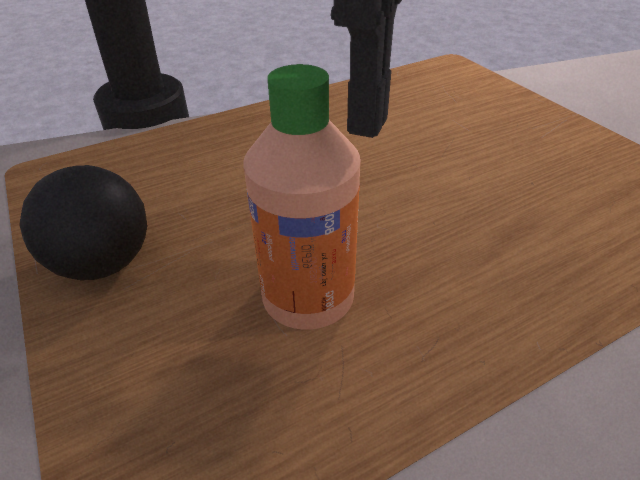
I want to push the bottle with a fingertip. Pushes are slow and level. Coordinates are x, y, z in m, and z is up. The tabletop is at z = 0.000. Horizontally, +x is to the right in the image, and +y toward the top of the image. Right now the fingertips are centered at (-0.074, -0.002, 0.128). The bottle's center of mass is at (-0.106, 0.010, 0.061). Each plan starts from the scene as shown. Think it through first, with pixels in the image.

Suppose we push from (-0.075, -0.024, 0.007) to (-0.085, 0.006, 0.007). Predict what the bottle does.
Center of mass: (304, 221)
Path: (358, 327) to (339, 289)
The push is 0.007 m up, and the edge of the base is 0.030 m past the center of mass.
Tipping takes table friction over about 4.3, and most tables have less.
Answer: It slides along, and stays upright.

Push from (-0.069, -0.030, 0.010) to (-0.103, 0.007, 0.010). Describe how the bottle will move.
Center of mass: (304, 221)
Path: (370, 332) to (311, 285)
The push is 0.010 m up, and the edge of the base is 0.030 m past the center of mass.
Tipping takes table friction over about 3.0, and most tables have less.
Answer: It slides along, and stays upright.
